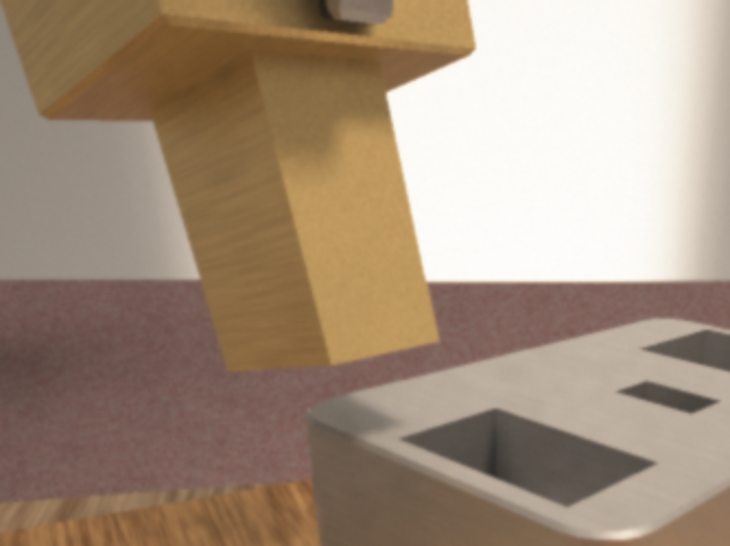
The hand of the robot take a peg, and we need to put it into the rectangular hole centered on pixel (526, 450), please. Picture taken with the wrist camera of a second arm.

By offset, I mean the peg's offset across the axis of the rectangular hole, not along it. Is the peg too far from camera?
Yes
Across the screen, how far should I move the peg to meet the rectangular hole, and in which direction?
39 mm to the right
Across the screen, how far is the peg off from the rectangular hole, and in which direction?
39 mm to the left
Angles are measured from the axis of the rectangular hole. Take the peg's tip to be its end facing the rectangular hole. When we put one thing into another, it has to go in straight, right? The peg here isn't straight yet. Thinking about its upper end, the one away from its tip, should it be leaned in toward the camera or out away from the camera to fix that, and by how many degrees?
In toward the camera, 11 degrees.
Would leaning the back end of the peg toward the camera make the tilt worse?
No
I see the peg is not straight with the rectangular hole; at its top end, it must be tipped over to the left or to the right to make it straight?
It must be tipped to the right.
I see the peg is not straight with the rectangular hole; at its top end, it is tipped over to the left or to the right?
It is tipped to the left.
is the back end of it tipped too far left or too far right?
left
